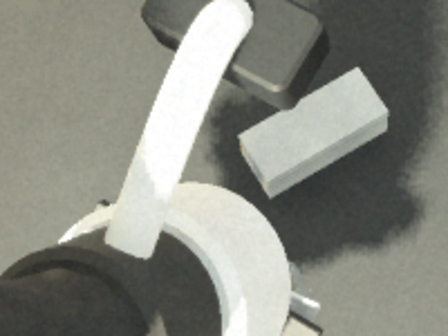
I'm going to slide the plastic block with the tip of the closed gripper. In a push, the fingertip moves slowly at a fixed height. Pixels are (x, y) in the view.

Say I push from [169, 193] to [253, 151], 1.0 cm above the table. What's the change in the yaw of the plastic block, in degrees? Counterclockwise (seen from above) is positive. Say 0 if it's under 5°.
0
